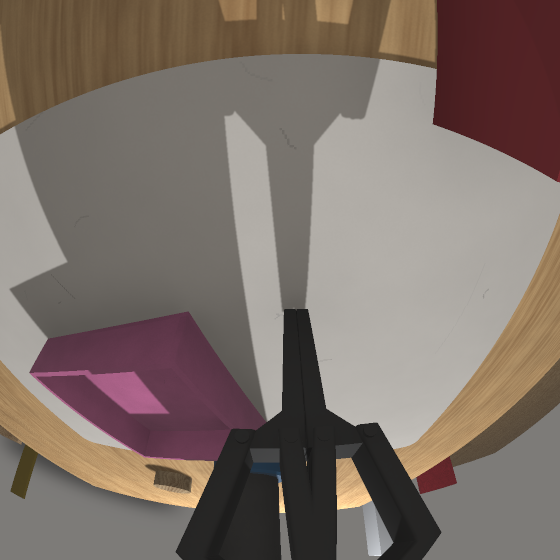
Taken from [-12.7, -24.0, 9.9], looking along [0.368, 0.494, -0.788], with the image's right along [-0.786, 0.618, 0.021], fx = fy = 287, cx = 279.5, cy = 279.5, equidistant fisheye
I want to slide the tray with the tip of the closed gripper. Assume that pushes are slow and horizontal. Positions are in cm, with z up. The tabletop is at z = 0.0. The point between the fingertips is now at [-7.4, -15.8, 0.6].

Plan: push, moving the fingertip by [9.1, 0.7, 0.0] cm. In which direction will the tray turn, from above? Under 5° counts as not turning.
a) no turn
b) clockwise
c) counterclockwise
a
